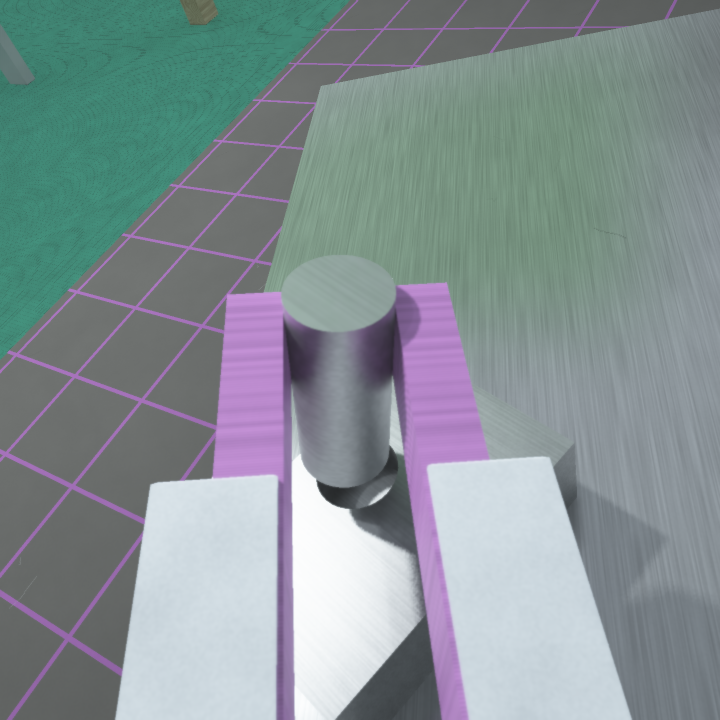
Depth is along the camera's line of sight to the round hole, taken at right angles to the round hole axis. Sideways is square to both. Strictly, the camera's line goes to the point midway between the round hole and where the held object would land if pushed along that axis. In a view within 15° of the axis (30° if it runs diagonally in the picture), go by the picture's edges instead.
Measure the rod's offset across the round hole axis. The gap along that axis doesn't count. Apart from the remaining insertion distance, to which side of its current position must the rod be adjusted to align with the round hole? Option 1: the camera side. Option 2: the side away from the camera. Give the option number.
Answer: 2
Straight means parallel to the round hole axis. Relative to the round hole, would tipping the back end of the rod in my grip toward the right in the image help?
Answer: No
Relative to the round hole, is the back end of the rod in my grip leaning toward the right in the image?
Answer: Yes
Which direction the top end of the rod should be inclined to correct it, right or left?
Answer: It should be inclined to the left.
